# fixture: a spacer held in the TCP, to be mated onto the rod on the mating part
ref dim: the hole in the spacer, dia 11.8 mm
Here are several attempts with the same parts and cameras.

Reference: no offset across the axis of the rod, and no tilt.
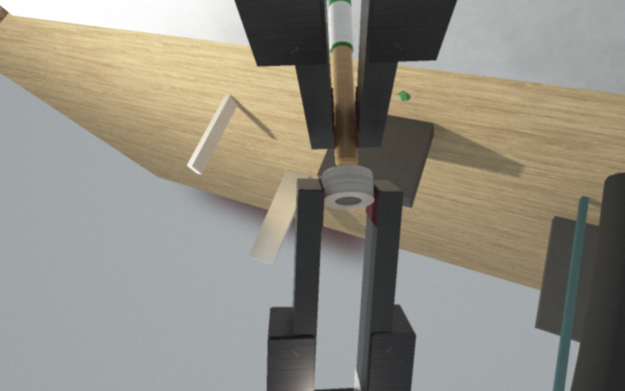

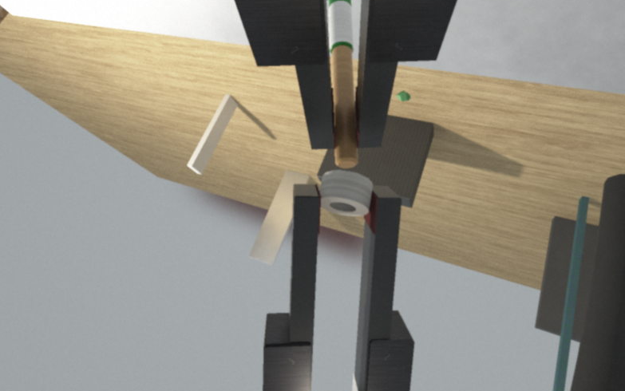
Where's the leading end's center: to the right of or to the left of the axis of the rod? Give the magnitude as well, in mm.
0 mm
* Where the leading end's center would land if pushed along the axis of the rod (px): (347,164)

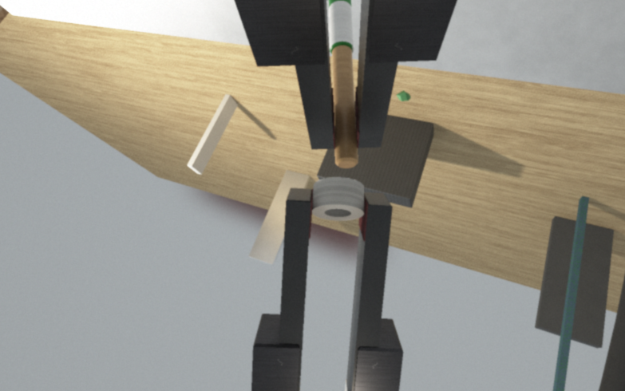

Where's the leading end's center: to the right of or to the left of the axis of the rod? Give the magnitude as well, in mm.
Left, 4 mm
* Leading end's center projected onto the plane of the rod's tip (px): (338,166)

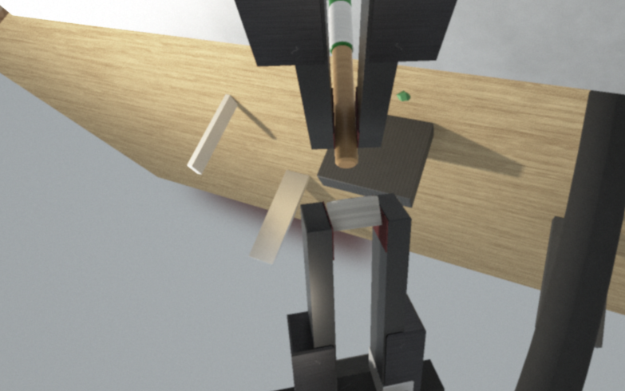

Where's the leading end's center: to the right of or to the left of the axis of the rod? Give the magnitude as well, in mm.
Right, 2 mm
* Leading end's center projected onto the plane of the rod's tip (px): (350,164)

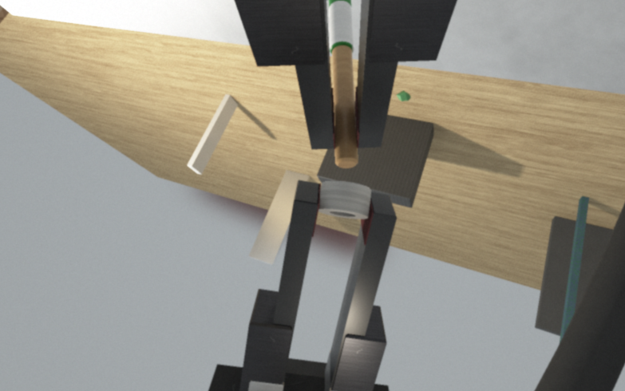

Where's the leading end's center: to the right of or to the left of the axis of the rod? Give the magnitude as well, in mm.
Left, 1 mm
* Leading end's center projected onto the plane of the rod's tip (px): (345,167)
